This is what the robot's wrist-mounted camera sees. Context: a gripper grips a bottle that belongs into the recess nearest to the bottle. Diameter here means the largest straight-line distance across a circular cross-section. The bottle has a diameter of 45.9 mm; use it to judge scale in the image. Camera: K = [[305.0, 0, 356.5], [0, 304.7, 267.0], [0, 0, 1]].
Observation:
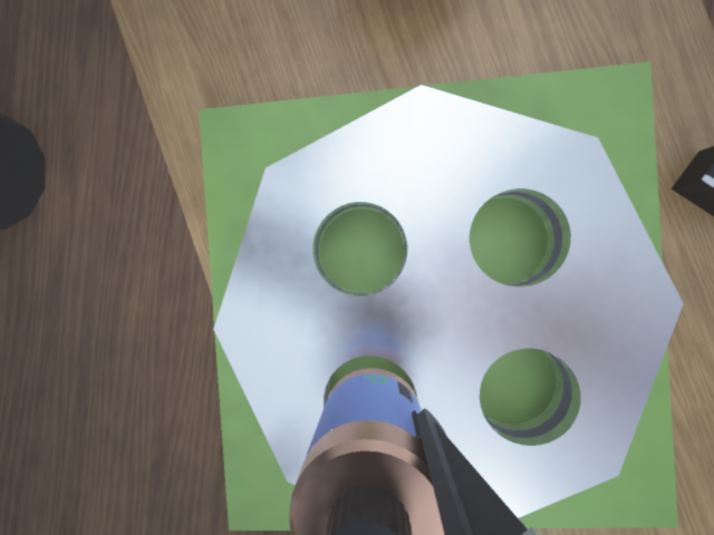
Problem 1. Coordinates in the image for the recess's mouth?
(370, 402)
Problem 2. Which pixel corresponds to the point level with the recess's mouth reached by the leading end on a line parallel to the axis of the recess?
(373, 404)
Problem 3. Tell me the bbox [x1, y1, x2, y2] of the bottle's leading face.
[329, 371, 416, 457]
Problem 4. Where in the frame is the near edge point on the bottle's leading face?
(374, 371)
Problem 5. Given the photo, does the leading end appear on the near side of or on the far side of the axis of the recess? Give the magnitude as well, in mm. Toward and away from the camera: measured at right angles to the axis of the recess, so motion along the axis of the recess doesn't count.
Far side, 0.8 mm
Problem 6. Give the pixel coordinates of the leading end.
(372, 414)
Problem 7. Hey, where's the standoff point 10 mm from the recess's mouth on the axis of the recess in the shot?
(369, 412)
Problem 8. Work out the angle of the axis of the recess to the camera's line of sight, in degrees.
25°
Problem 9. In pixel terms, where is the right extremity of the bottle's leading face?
(416, 418)
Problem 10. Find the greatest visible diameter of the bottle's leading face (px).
89 px
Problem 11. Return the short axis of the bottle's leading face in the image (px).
85 px
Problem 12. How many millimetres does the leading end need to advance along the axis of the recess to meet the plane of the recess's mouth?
10.4 mm
